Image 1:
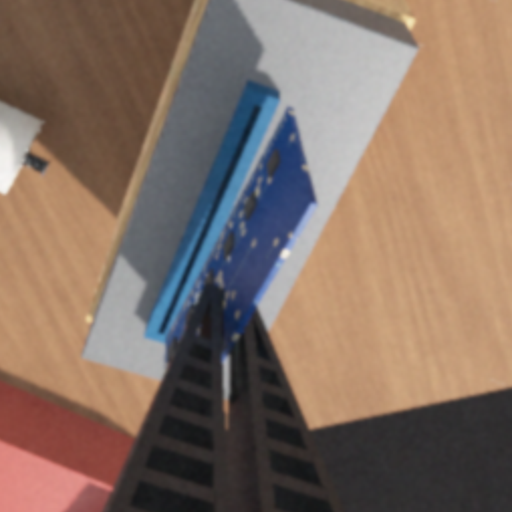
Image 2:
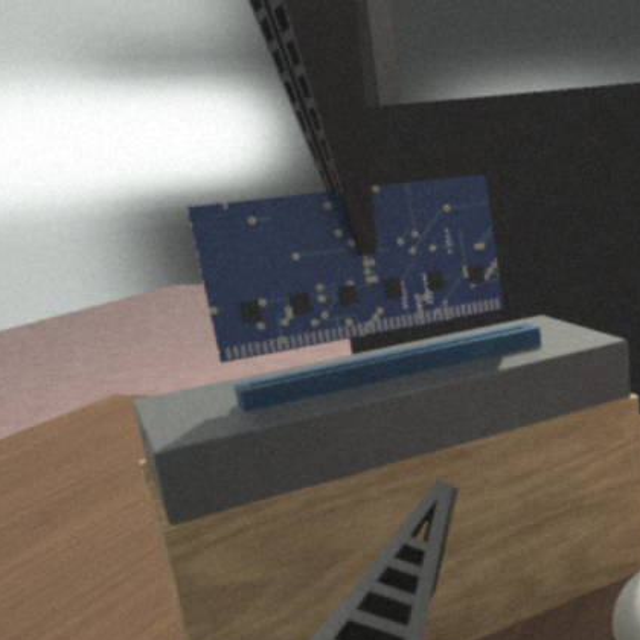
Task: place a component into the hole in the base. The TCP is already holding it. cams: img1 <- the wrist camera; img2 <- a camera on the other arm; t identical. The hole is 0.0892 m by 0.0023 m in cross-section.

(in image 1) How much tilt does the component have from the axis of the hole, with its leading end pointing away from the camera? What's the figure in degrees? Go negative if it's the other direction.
-1

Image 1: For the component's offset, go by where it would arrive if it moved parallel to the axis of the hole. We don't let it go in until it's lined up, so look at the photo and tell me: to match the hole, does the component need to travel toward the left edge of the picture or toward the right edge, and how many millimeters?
Toward the left edge, 5.4 mm

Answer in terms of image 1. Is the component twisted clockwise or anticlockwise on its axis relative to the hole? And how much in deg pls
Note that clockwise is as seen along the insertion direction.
3° clockwise

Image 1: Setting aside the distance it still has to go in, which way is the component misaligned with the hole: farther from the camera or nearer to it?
Nearer

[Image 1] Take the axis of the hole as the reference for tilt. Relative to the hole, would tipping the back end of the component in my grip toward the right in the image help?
No

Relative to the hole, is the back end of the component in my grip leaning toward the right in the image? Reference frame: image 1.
Yes
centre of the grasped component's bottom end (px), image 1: [223, 233]
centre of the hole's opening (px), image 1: [205, 230]
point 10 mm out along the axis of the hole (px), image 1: [202, 251]
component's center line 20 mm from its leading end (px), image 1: [225, 279]
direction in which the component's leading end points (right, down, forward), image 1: [-0.05, -0.51, 0.86]
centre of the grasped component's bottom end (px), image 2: [372, 333]
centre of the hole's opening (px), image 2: [399, 353]
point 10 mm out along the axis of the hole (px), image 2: [394, 322]
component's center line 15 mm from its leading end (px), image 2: [364, 285]
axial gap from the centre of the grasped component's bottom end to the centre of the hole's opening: 6.9 mm
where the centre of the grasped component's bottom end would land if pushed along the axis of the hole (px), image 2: [375, 355]
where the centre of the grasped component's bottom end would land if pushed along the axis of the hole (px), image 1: [224, 219]

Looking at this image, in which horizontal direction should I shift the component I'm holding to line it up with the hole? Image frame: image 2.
To the right.

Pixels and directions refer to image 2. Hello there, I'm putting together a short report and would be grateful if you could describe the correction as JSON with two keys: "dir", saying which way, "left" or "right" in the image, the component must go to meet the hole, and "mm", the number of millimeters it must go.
{"dir": "right", "mm": 7.1}
